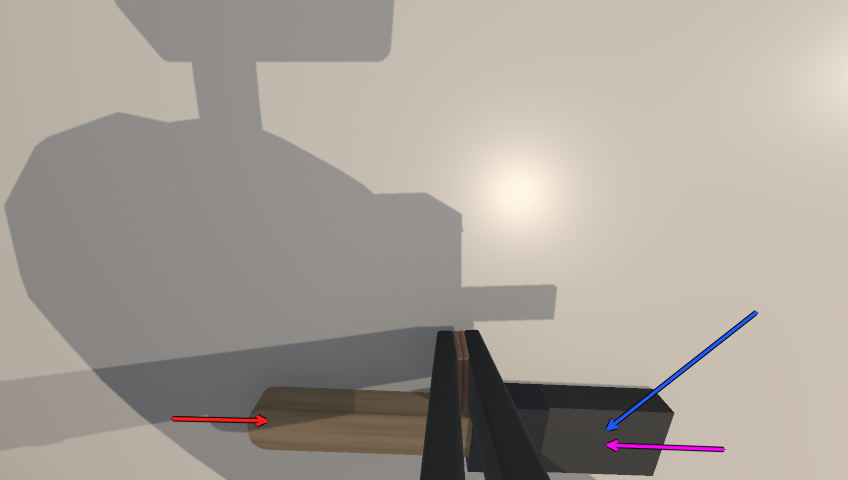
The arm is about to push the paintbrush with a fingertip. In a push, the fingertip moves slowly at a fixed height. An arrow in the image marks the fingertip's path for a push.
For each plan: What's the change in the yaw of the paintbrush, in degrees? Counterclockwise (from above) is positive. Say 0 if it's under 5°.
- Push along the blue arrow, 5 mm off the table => -16
